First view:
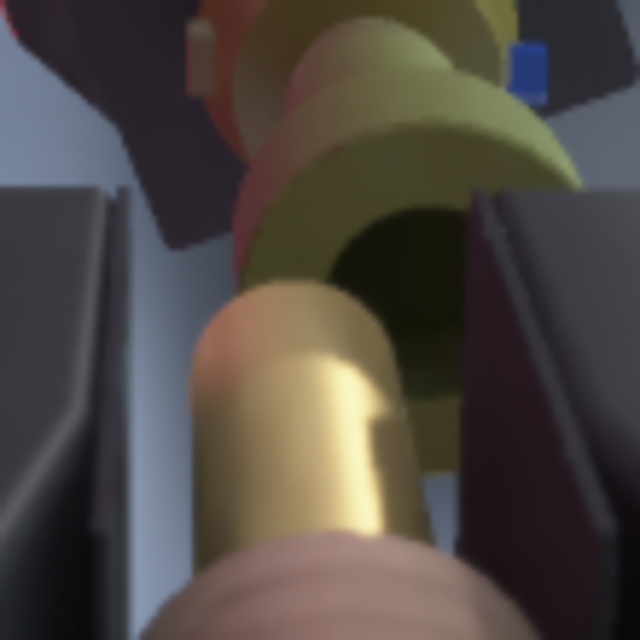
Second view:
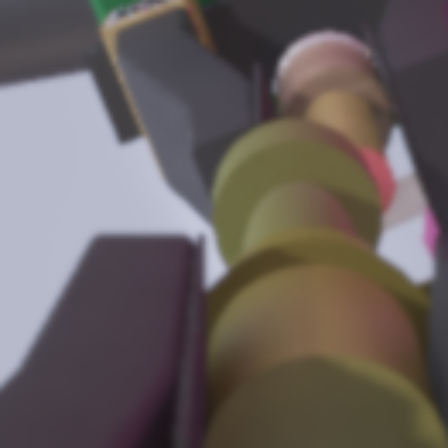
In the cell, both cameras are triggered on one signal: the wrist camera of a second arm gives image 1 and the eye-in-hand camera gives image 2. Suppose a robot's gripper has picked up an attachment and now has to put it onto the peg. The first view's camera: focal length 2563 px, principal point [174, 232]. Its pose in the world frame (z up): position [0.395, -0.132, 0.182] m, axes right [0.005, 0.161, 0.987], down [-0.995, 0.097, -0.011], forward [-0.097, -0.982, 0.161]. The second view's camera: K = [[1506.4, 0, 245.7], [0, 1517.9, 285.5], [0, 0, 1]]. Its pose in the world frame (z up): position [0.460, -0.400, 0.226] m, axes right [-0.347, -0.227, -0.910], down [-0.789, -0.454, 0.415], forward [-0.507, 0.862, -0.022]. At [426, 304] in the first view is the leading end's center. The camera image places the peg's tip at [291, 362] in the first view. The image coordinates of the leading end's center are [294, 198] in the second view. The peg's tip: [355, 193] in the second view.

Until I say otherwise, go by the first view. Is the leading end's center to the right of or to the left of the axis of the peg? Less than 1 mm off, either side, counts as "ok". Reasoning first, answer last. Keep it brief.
Leading end at [426, 304], peg at [291, 362]
Gap along the axis ≈ 1.7 mm
Pushed straight on, it lands at [430, 316]
Its miss has a component of 145.1 px to the right
Scale that way ≈ 21.09 px/mm
Offset = 145.1 / 21.09 = 6.9 mm
Answer: right
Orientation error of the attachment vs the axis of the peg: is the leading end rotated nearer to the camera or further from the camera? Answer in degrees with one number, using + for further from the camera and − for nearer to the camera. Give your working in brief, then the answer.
Leading end at [426, 304]
50 mm back along its center line: [356, 47]
If it were straight, that would be at [356, 47]
The difference has a component of 0.0 px further from the camera
At about 14.56 px/mm, that's 0.0 / 14.56 = 0.0 mm
Its tail end leans asin(0.0 / 50) = 0° that way
Answer: 0
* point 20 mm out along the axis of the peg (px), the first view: [275, 230]
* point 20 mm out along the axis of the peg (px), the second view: [368, 246]
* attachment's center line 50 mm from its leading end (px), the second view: [313, 366]
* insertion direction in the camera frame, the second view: [0.00, -0.33, 0.95]
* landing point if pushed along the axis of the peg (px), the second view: [294, 194]
